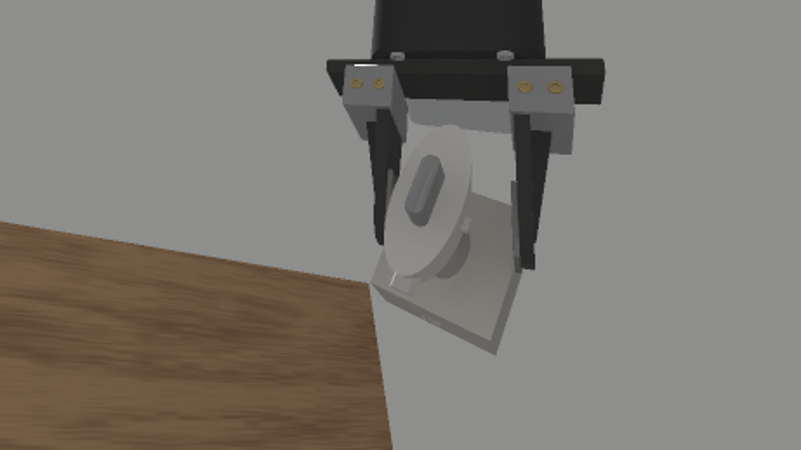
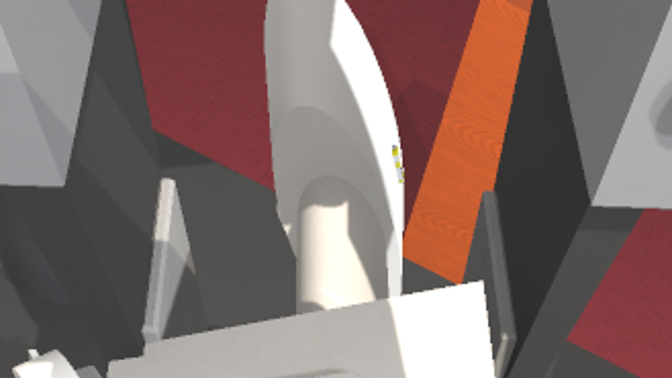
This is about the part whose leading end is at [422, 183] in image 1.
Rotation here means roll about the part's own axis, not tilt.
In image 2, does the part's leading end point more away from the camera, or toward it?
Away
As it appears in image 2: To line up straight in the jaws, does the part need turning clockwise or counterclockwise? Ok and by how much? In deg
Clockwise, 16.2°
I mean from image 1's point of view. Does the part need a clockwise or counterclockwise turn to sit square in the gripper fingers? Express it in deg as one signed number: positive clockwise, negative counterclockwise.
-16.2
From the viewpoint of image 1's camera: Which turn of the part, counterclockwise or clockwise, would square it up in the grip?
Counterclockwise
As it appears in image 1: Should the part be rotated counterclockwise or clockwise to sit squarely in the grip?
Counterclockwise
